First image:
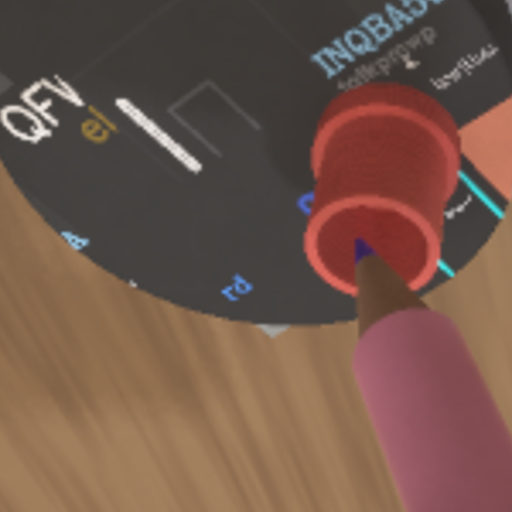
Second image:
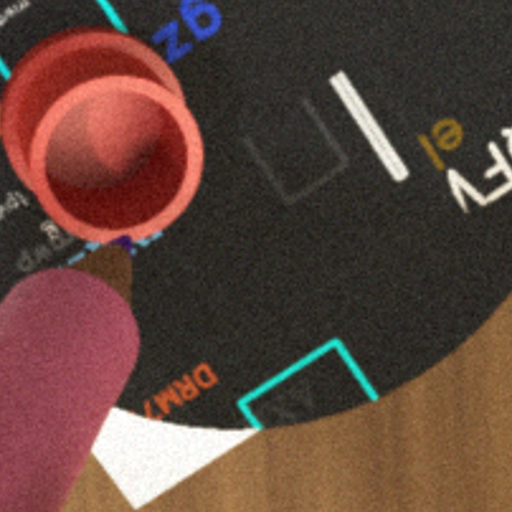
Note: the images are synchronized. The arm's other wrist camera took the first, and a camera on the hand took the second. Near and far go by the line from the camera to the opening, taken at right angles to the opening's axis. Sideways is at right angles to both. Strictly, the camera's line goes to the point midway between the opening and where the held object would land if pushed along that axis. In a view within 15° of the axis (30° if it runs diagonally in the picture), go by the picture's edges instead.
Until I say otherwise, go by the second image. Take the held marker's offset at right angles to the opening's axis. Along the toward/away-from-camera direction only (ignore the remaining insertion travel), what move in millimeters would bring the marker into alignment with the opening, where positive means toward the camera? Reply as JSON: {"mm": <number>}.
{"mm": 7.7}
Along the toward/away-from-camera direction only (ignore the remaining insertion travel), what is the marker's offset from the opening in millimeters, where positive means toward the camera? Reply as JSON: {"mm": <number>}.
{"mm": -7.7}
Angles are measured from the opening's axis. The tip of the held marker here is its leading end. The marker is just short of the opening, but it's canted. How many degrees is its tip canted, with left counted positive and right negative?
-20°
